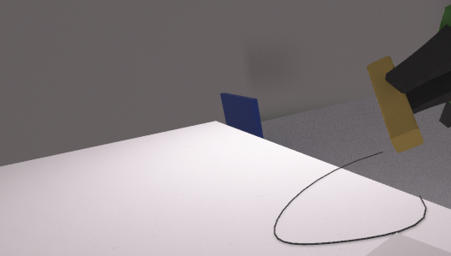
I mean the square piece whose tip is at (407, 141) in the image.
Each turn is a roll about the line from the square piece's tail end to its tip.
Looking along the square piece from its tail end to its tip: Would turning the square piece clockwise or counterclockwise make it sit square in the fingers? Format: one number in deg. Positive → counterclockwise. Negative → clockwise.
25.3
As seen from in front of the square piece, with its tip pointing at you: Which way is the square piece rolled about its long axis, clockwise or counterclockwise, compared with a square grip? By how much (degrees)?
Counterclockwise, 25.3°
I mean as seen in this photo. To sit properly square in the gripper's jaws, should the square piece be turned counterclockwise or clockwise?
Clockwise
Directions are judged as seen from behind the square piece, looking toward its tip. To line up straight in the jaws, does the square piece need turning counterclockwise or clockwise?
Counterclockwise
